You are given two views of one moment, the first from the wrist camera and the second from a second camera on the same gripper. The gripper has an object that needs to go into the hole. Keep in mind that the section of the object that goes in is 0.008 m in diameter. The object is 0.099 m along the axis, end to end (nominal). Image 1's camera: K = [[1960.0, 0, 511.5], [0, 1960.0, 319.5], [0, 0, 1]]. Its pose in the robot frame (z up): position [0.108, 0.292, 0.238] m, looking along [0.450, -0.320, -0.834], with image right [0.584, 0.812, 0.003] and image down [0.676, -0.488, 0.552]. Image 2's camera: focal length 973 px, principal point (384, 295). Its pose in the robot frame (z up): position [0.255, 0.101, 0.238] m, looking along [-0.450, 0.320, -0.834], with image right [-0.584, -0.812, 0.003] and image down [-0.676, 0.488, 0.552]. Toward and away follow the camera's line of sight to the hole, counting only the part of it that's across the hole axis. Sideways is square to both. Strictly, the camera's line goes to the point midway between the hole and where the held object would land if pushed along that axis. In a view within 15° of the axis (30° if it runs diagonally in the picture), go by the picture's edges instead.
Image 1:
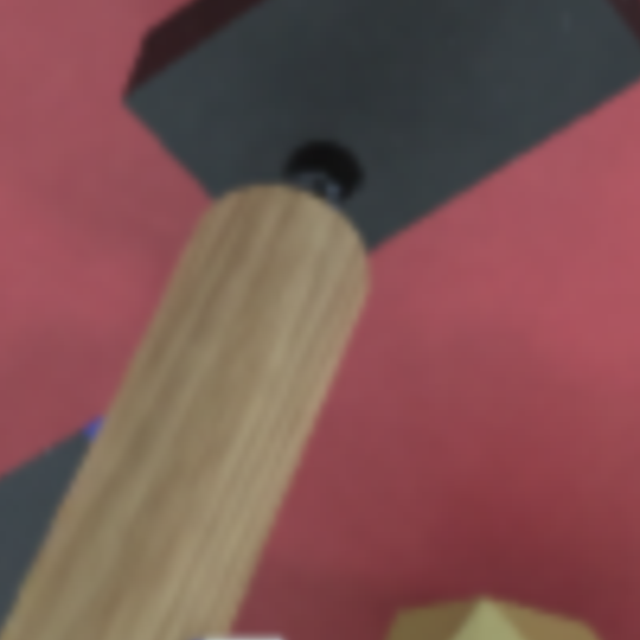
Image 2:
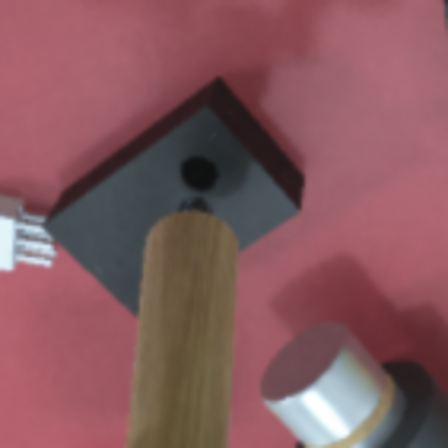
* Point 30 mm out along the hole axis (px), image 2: (178, 235)
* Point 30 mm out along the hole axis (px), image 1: (302, 304)

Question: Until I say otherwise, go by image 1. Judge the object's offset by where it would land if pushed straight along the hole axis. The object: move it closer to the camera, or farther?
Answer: Farther
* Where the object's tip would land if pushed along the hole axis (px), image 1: (316, 152)

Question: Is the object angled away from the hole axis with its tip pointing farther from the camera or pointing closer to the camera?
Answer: Farther

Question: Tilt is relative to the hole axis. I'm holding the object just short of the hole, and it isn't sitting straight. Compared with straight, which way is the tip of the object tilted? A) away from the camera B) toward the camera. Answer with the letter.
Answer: A
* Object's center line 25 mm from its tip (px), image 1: (263, 301)
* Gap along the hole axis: 12 mm
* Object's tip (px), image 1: (308, 200)
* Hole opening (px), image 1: (323, 175)
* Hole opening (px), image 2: (199, 174)

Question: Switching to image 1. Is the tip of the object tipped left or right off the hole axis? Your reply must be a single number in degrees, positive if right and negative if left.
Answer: 7

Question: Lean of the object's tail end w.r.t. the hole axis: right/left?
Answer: Left
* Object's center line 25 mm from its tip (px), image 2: (191, 269)
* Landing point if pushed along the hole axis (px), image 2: (203, 186)

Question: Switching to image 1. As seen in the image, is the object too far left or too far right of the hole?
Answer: Too far left

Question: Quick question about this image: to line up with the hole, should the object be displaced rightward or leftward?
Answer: It should be displaced rightward.
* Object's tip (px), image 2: (195, 210)

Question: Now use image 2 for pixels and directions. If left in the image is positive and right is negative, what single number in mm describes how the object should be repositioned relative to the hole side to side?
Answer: +2 mm

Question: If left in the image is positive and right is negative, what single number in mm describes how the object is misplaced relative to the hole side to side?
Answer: -2 mm

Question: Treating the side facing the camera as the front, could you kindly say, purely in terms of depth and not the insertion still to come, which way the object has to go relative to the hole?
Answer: Toward the front

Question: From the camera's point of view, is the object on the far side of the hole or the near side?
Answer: The far side

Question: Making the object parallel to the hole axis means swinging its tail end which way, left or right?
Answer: Left

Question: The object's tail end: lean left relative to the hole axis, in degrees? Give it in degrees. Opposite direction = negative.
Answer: -7
